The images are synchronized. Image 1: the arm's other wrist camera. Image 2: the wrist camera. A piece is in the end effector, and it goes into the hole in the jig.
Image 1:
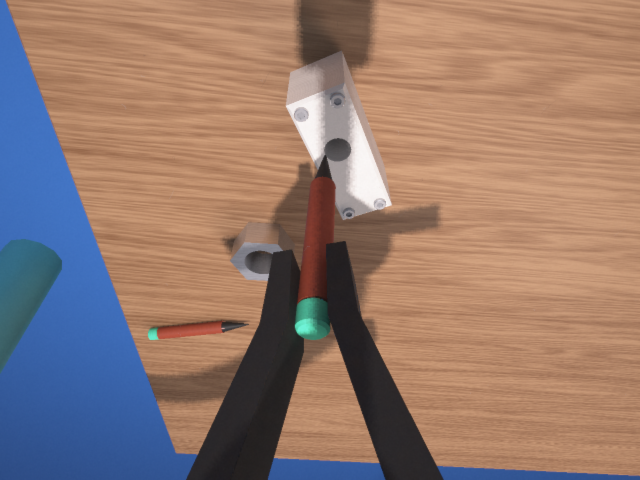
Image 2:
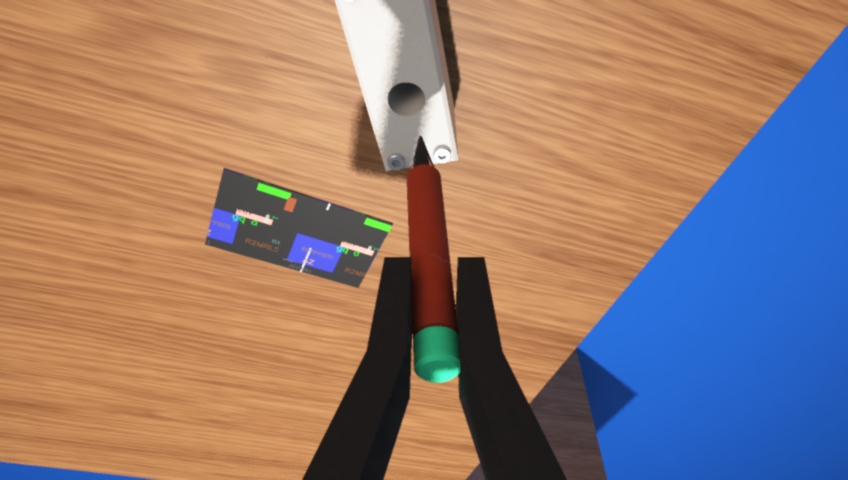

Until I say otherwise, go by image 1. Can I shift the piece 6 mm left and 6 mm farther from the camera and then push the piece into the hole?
Not yet. That move goes the wrong way. Tilt the piece's tail end 3 degrees right, pivoting on its leading end. Shift the piece 6 mm right and 6 mm farther from the camera. Then push it straight in.
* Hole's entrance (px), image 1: (337, 150)
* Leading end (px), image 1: (325, 155)
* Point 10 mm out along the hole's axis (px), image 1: (338, 161)
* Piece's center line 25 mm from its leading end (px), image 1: (322, 189)
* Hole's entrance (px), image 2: (406, 99)
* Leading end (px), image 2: (420, 136)
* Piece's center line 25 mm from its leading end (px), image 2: (423, 181)
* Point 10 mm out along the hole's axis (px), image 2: (405, 114)
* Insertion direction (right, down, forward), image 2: [-0.01, -0.69, 0.72]
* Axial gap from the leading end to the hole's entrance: 14 mm
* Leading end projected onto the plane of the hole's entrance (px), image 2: (420, 116)
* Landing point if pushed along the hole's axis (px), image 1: (325, 140)
